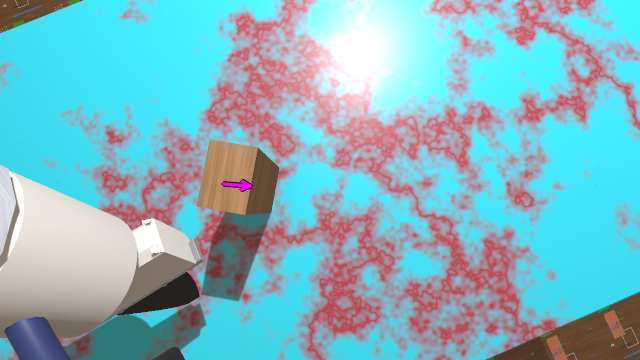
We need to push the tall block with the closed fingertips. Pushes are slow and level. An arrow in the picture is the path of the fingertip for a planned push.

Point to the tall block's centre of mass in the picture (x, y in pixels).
(246, 183)
